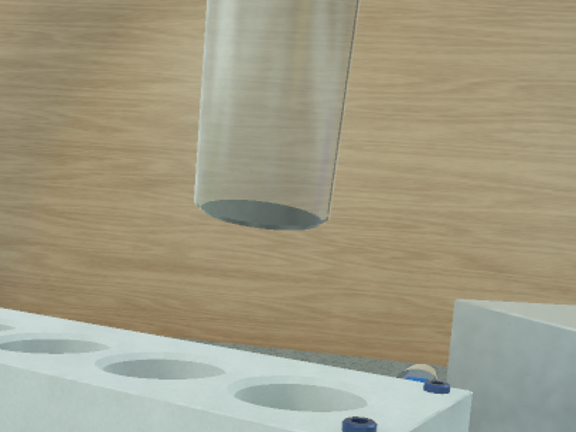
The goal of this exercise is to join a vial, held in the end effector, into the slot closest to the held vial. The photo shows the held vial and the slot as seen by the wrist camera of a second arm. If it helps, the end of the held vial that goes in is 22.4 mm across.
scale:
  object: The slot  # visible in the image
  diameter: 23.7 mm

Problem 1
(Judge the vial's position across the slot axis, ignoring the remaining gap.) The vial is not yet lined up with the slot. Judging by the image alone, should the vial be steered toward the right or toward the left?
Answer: Toward the right
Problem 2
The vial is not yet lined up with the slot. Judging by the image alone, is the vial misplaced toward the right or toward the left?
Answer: Toward the left
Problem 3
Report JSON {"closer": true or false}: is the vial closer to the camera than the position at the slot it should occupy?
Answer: {"closer": true}
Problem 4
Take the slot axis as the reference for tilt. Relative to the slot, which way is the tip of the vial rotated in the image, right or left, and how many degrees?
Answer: Left, 3 degrees
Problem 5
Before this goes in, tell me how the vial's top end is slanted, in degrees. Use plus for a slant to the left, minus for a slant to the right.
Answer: -3°
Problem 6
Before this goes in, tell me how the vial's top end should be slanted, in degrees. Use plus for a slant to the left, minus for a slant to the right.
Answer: +3°
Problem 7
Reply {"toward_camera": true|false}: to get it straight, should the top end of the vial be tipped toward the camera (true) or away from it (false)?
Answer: {"toward_camera": false}
